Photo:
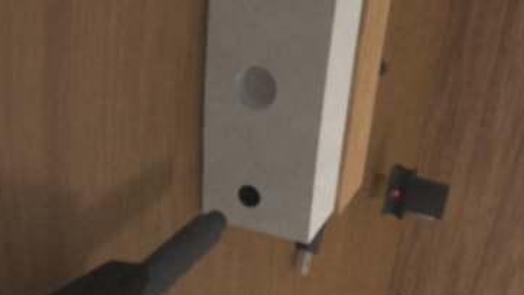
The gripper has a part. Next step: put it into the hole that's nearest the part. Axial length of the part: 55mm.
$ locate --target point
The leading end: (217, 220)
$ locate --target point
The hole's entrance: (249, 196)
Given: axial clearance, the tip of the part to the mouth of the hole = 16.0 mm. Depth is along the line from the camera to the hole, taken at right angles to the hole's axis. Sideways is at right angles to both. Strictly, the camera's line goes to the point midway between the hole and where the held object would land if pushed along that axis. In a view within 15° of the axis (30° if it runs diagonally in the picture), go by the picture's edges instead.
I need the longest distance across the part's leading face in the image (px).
23 px
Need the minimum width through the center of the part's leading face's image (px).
19 px
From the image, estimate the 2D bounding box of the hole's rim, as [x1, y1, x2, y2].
[237, 184, 260, 207]
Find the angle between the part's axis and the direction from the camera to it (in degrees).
38 degrees
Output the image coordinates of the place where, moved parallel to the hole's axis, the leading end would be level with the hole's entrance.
(241, 197)
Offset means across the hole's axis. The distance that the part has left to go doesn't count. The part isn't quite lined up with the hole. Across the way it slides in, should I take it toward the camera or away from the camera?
toward
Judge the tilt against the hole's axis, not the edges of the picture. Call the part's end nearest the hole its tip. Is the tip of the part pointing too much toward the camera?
No
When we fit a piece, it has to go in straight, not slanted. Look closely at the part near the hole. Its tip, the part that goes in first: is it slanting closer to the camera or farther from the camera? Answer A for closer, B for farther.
B
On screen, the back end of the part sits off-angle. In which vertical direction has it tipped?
Up
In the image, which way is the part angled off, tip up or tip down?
Tip down
